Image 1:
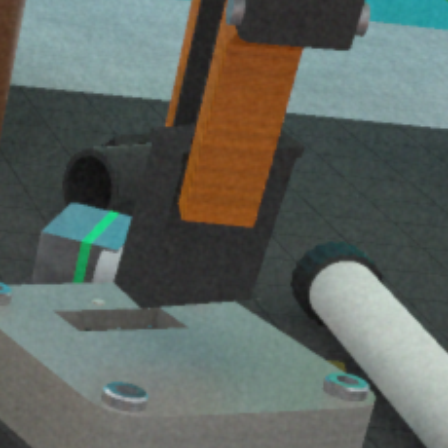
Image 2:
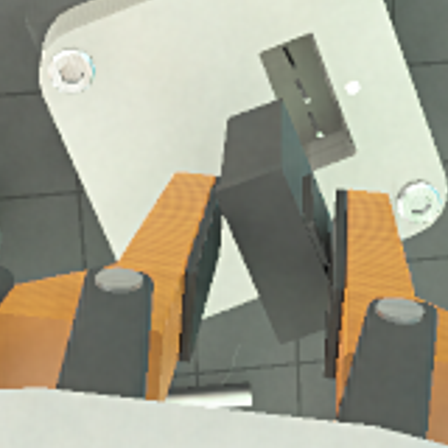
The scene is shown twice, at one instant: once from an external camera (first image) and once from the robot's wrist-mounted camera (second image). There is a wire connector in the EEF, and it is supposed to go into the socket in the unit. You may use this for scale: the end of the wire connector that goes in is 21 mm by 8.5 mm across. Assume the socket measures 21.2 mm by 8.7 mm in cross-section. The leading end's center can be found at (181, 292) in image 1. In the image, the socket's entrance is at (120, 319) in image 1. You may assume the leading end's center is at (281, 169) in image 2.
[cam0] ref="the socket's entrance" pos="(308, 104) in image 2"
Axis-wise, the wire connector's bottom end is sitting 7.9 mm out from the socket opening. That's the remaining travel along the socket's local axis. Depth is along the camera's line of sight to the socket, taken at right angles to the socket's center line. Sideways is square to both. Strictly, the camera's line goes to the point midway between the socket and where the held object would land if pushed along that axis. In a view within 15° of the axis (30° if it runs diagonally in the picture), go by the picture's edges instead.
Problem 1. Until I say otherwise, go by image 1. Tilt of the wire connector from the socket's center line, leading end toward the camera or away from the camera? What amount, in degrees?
8° away
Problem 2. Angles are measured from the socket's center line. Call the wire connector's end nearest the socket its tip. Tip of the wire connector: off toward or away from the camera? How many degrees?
Away, 8°
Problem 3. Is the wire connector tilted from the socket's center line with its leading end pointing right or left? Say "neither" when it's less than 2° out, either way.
Left
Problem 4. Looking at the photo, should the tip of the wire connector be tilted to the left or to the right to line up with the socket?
To the right.
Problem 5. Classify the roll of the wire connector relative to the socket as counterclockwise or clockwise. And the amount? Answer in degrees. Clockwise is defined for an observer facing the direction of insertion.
1° counterclockwise
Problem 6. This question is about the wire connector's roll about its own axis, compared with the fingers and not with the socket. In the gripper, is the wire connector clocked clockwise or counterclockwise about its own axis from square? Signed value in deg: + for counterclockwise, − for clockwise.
26
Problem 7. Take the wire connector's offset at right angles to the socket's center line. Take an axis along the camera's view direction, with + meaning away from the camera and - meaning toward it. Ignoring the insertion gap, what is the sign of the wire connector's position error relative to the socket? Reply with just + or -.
-
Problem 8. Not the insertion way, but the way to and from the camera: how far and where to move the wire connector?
3 mm farther from the camera
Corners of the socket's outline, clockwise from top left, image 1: (52, 311), (160, 307), (189, 327), (79, 331)
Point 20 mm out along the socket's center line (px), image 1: (145, 207)
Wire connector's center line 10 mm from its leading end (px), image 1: (197, 239)
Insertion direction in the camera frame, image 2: [-0.12, -0.24, 0.96]
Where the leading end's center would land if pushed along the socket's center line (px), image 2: (274, 150)
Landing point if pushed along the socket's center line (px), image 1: (171, 336)
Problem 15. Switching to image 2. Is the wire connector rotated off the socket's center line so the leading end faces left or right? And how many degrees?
8° right
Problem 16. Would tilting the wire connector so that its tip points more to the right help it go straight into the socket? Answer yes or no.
no
